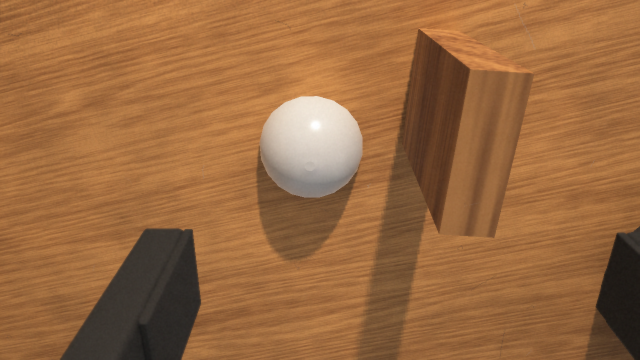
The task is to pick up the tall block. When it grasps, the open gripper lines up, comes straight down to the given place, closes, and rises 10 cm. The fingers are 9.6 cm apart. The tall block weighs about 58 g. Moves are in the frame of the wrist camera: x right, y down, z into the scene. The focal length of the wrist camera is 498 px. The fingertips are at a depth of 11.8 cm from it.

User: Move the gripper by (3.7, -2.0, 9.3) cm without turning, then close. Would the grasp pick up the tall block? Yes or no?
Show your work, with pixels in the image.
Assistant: Open fingertips: (338, 180) and (565, 181)
Their height above the table: 4.5 cm
Way in: clear.
The fingers overlap it by 4.4 cm from their tips.
Width at the pads: 1.9 cm
Once gripped, the pads press on it head-on.
Weight: about 58 g
Center of mass: (450, 117), 2.5 cm horizontally from the middle of where it's gripped
The pads can hold that.
Answer: Yes

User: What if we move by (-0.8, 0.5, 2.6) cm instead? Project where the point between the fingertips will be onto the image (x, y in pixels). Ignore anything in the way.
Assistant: (356, 270)

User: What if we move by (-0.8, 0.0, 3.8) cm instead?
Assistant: (356, 247)

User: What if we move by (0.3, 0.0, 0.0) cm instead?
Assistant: (412, 268)

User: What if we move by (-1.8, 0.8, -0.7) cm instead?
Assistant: (326, 310)

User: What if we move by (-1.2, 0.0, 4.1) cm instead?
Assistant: (342, 245)

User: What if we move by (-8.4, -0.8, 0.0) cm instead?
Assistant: (46, 234)

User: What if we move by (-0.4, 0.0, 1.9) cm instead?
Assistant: (373, 256)
